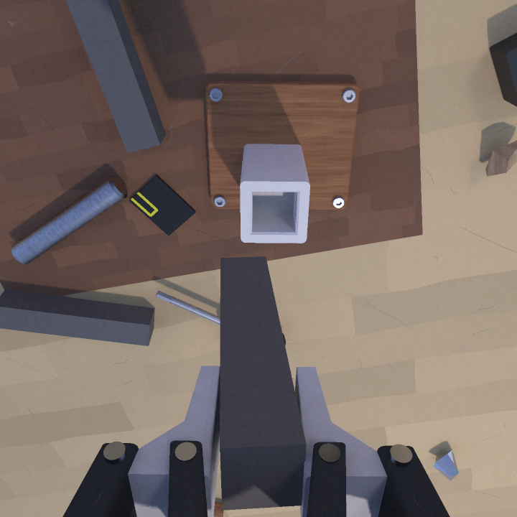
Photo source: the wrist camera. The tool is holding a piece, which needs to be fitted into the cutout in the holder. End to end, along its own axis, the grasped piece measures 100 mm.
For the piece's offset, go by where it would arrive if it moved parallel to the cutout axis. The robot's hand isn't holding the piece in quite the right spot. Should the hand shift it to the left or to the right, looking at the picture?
It should shift it to the right.

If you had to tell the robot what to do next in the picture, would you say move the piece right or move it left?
I'd say move it right.

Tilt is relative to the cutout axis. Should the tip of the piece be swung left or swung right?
It should be swung right.

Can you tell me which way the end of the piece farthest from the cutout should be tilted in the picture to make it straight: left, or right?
Left

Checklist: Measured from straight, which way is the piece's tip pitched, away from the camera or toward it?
The tip is pitched 8° away from the camera.

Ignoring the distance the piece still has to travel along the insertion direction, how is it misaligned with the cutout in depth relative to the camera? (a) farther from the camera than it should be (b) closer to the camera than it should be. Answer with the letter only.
a

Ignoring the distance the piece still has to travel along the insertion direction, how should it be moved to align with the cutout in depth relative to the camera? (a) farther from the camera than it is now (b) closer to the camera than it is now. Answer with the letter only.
b
